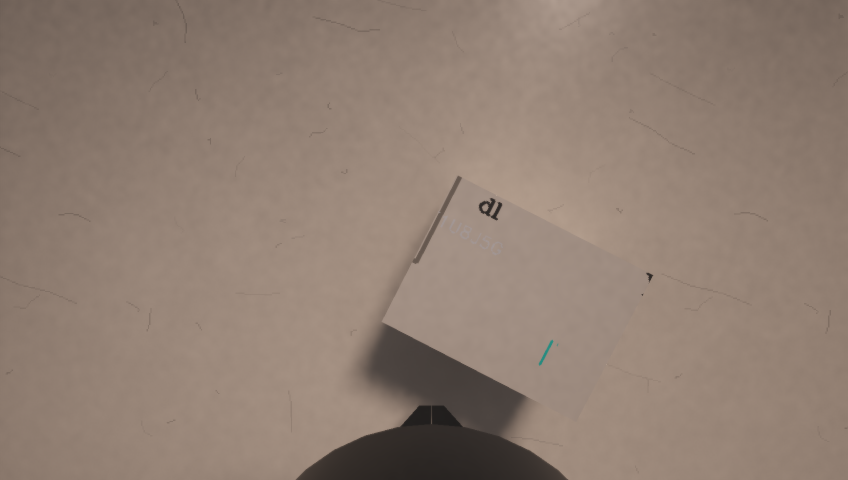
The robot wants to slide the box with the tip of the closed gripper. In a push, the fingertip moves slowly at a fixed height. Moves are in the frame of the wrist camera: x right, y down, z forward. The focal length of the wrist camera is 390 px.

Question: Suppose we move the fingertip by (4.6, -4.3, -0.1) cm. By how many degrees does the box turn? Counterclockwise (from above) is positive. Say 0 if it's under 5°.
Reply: 45

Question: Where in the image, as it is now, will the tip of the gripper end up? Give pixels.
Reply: (554, 300)
